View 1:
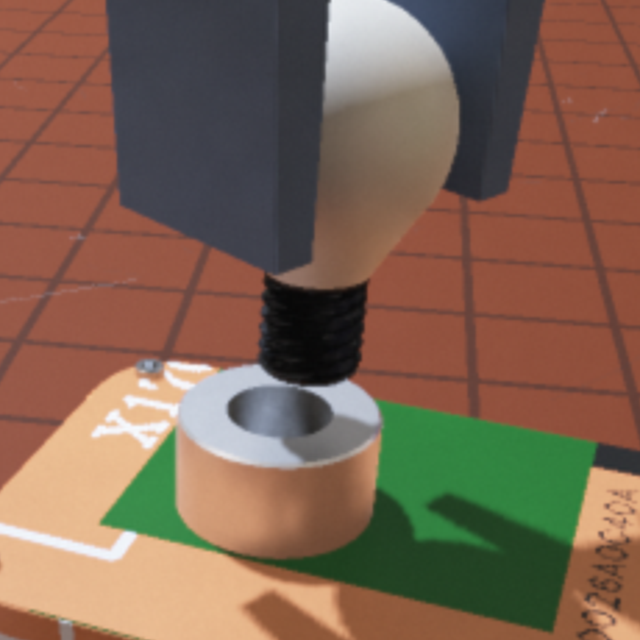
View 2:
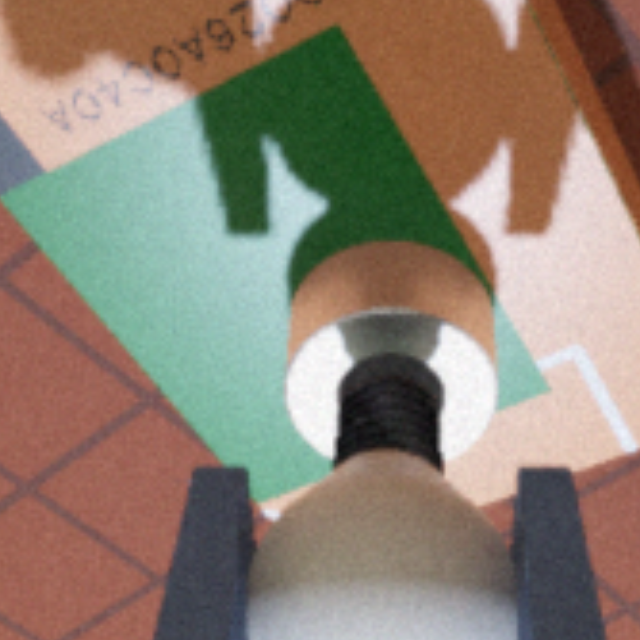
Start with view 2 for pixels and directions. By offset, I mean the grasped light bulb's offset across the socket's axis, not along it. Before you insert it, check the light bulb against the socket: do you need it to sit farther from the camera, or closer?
Farther
